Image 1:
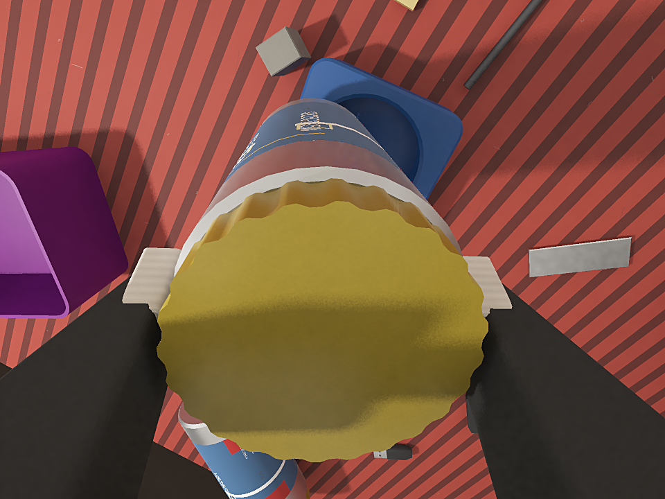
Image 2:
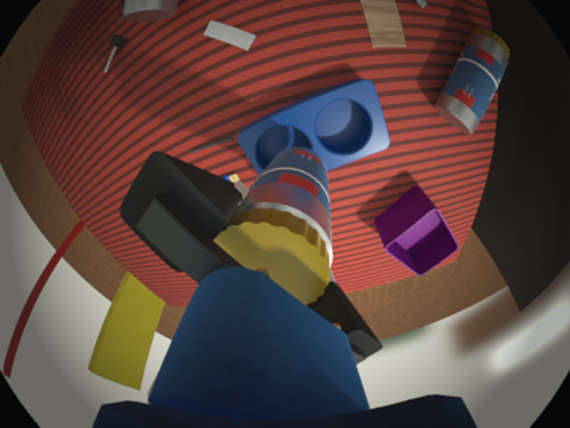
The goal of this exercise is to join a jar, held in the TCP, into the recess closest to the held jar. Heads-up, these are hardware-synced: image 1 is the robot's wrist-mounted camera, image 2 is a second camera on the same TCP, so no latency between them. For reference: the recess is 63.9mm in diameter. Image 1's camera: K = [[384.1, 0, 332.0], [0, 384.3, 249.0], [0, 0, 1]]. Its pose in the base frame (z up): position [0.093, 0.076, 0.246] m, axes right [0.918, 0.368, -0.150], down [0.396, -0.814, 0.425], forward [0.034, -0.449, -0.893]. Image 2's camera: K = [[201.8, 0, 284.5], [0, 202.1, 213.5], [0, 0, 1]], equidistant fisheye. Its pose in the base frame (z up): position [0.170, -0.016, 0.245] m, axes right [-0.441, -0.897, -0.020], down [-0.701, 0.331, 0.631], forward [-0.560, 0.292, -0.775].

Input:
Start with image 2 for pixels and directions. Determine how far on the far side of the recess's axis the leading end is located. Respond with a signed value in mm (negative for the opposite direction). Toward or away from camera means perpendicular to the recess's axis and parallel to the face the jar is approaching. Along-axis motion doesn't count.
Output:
17.7

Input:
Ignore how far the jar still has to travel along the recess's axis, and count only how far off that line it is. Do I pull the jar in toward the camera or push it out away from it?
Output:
Pull it in toward the camera, 17.7 mm.

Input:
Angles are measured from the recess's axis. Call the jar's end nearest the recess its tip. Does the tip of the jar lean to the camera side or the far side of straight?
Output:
It leans to the far side, by 9°.

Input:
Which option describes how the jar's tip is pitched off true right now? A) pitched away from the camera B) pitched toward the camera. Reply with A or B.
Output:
A

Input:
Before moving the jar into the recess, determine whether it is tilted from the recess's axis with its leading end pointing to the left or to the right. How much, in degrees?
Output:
right, 8°

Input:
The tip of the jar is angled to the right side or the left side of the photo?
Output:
It is angled to the right side.

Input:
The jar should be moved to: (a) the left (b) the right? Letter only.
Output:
a

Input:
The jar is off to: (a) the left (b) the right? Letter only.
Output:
b
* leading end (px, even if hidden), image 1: (312, 162)
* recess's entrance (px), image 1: (361, 158)
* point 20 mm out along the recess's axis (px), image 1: (358, 167)
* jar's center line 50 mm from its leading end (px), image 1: (314, 192)
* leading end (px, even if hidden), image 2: (298, 174)
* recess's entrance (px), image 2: (283, 152)
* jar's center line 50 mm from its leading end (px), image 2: (292, 192)
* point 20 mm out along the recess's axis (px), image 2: (283, 160)
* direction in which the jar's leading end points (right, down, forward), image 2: [0.16, -0.49, 0.85]
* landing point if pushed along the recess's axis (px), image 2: (297, 166)
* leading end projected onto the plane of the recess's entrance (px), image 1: (319, 154)
